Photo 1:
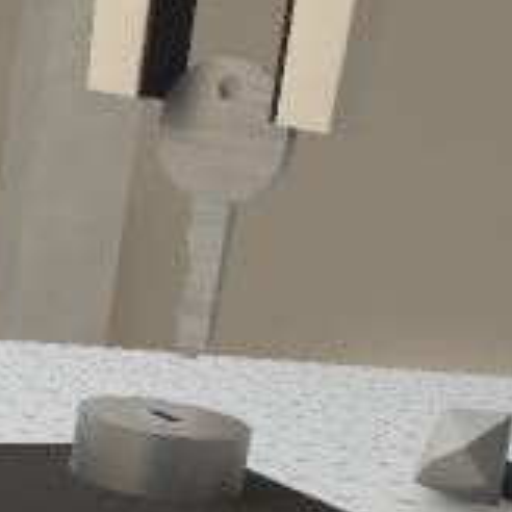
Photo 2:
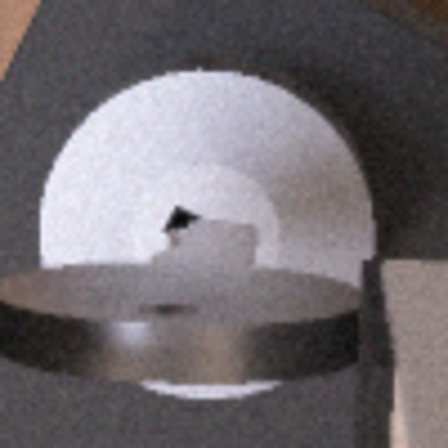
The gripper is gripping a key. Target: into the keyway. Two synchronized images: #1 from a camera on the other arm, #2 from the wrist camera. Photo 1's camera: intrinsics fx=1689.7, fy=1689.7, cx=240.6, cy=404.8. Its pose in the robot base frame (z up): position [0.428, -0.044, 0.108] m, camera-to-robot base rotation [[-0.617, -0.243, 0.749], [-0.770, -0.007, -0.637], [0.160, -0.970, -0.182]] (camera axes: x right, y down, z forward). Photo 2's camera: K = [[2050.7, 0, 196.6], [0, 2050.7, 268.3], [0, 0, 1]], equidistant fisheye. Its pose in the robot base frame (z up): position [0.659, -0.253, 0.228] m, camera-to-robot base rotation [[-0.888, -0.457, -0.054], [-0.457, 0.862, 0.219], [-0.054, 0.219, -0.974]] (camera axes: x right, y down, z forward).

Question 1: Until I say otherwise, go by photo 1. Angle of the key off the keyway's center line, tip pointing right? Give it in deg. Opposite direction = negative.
-0.8

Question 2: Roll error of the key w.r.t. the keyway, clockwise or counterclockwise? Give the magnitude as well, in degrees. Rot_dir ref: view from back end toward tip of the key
counterclockwise, 26.0°

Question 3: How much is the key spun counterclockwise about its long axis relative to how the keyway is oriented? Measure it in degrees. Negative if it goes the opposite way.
26.0

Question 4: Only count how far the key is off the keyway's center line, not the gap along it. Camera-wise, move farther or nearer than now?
Nearer

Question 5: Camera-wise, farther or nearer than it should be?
Farther

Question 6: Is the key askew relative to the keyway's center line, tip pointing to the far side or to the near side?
near side

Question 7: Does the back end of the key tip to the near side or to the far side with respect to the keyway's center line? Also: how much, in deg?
far side, 3.7°
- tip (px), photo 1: (187, 357)
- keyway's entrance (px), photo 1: (165, 416)
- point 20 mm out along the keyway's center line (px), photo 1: (183, 300)
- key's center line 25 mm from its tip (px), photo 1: (212, 211)
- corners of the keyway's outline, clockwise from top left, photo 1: (146, 411), (159, 411), (184, 422), (171, 421)
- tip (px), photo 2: (215, 234)
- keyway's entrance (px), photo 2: (206, 237)
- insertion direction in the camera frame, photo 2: [0.05, -0.22, 0.97]
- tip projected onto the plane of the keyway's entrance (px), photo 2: (220, 211)
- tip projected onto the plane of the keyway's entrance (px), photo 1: (178, 416)

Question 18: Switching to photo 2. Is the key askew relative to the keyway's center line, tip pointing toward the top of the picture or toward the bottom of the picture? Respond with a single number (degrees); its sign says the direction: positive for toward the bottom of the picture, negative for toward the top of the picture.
3.7

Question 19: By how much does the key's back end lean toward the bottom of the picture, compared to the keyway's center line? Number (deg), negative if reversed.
-3.7
